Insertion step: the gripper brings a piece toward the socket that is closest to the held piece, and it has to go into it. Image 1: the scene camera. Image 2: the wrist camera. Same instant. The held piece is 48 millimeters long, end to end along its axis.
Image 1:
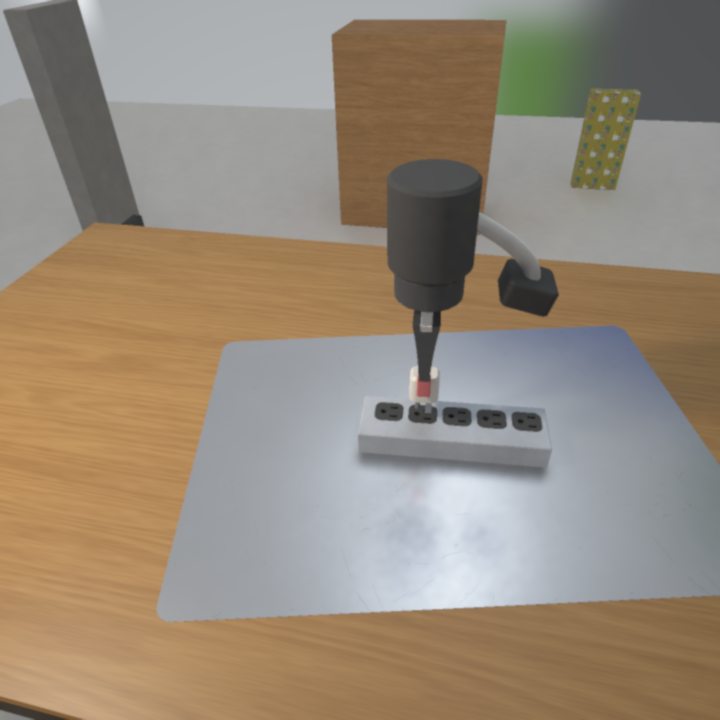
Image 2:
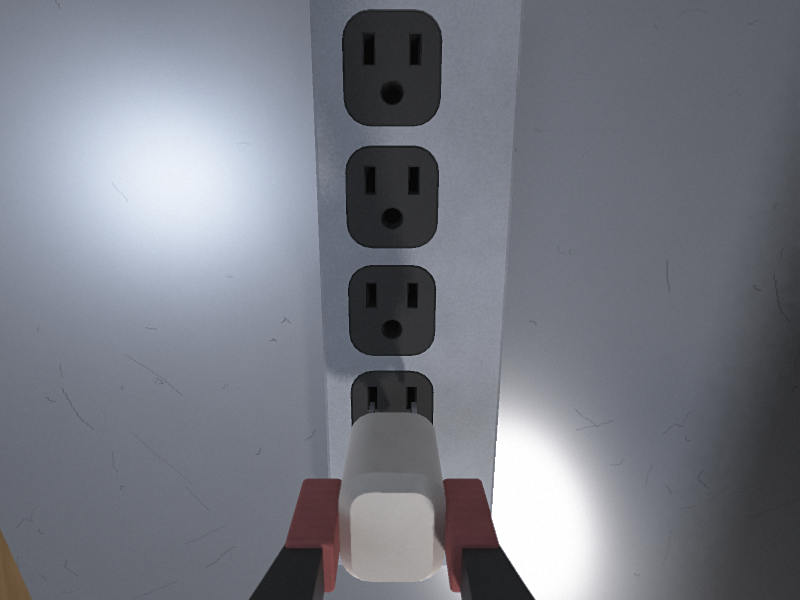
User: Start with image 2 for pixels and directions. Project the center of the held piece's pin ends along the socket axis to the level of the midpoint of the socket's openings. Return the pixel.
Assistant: (393, 412)
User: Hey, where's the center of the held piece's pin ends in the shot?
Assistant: (393, 425)
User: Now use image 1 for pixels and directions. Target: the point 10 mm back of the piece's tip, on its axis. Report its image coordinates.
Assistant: (423, 400)
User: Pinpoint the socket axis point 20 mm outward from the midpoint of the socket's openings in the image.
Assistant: (423, 399)
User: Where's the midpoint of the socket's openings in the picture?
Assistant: (422, 413)
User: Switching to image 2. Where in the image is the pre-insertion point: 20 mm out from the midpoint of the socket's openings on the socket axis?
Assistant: (391, 445)
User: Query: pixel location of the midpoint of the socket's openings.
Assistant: (392, 412)
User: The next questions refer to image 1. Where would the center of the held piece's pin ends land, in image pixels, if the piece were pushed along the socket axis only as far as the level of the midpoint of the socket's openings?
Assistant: (422, 414)
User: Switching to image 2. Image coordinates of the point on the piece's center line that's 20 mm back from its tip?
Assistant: (392, 463)
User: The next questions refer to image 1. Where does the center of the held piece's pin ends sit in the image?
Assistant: (423, 408)
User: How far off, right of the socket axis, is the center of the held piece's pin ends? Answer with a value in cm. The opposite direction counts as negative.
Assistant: 0.0
